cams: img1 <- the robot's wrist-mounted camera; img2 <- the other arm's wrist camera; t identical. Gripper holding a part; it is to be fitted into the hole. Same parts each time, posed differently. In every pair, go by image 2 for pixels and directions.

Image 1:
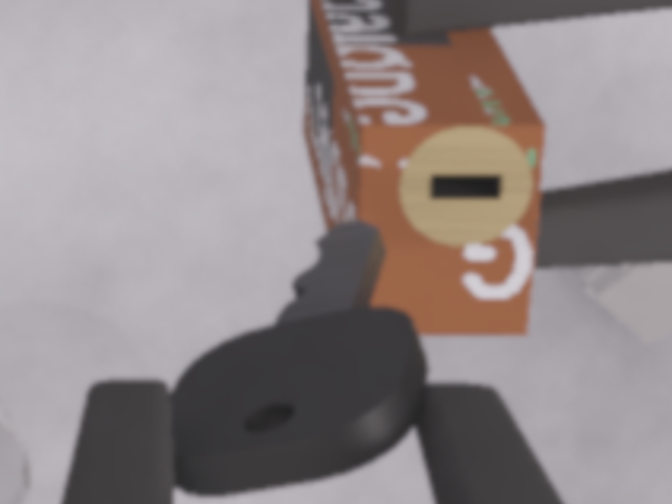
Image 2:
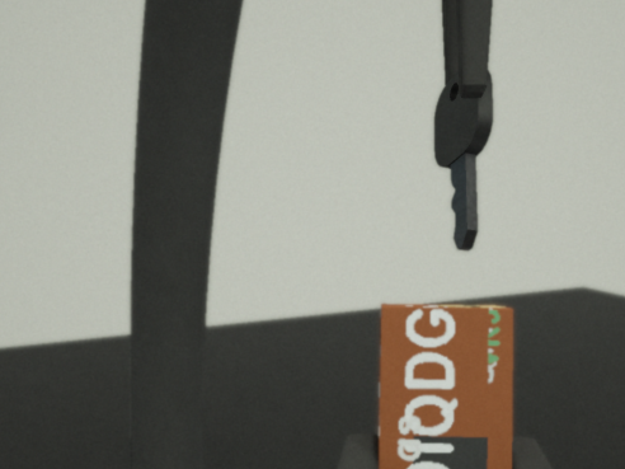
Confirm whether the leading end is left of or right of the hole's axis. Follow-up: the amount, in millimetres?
1 mm left
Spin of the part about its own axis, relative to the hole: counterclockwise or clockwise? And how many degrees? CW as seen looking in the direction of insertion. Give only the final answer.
22° counterclockwise
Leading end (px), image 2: [464, 249]

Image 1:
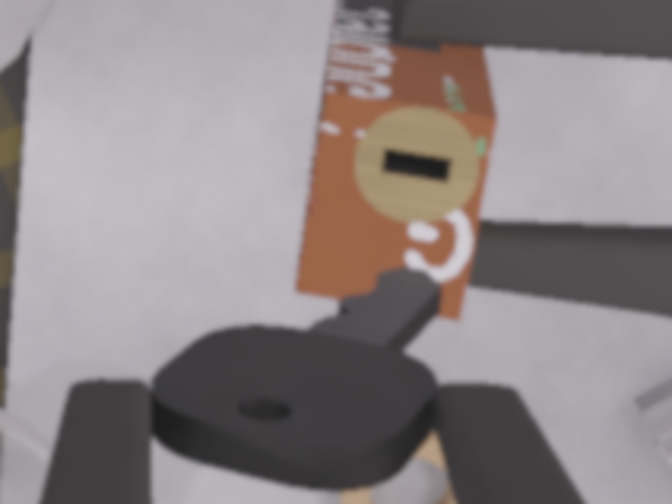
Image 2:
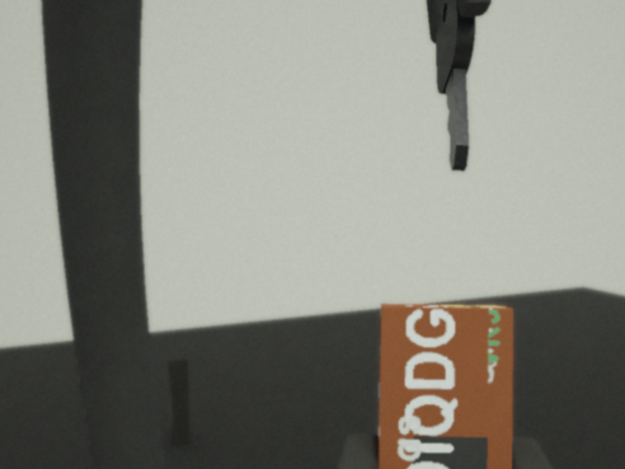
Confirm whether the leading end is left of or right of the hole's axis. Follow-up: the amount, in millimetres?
2 mm left
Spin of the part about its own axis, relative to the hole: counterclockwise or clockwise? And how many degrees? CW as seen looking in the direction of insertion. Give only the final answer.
6° counterclockwise
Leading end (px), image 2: [459, 168]

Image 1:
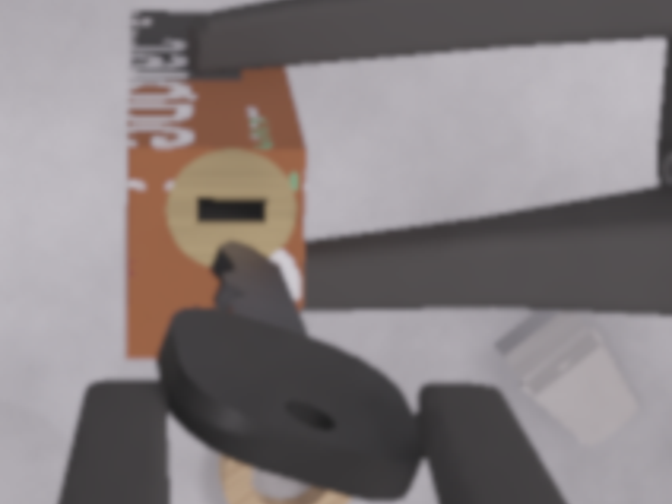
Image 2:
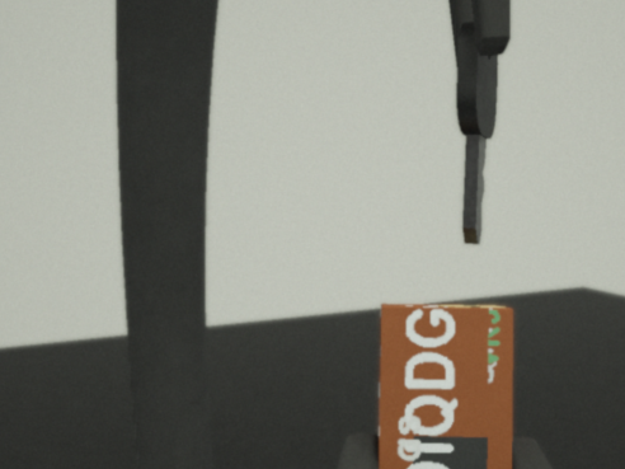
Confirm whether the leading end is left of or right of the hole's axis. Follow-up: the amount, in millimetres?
0 mm
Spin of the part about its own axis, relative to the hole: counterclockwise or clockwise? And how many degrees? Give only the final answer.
19° clockwise
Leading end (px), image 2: [472, 244]

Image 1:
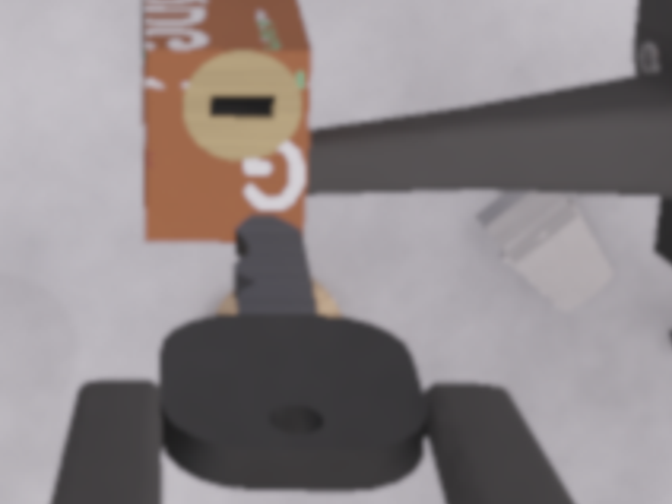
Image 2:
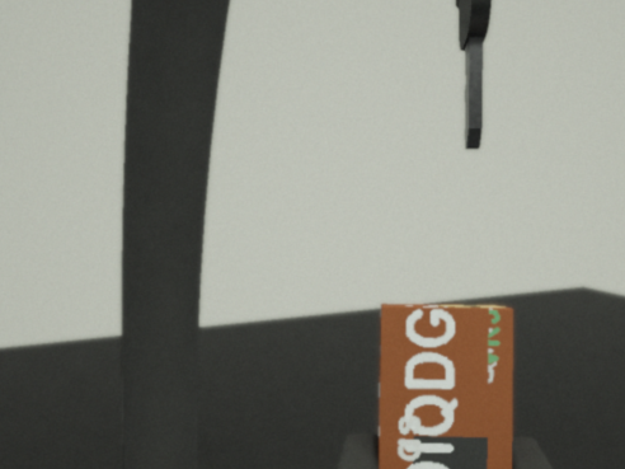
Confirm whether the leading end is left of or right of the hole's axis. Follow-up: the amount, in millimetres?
0 mm
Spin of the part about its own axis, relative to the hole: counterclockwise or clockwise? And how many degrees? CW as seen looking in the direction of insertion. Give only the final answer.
0°
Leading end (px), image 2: [472, 148]

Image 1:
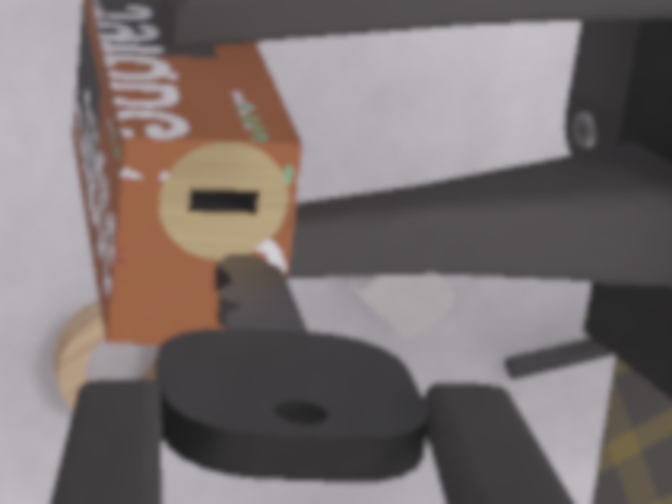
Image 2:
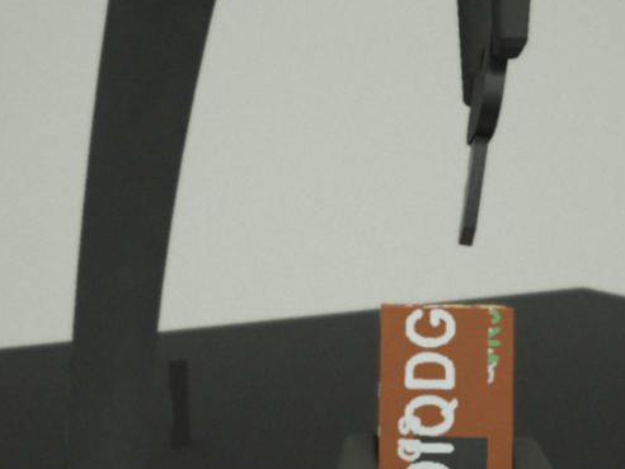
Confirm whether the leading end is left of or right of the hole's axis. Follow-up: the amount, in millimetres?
1 mm left
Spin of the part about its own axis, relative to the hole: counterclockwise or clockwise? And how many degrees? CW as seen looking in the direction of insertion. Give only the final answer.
0°
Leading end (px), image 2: [465, 245]

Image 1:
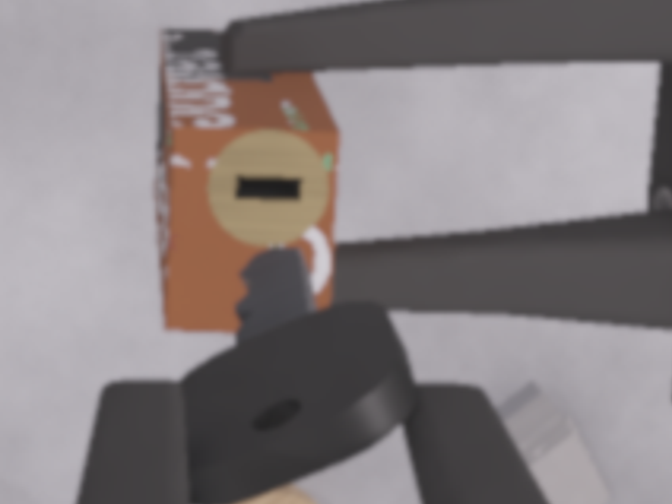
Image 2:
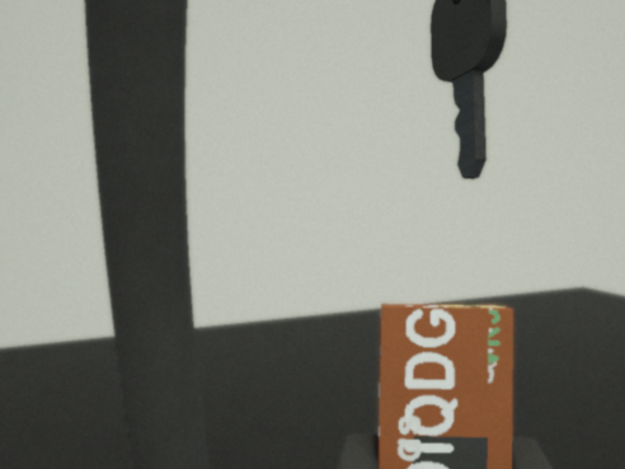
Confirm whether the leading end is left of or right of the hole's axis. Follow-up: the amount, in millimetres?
0 mm
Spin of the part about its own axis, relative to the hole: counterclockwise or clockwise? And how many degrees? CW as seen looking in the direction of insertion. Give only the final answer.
28° counterclockwise
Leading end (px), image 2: [470, 178]
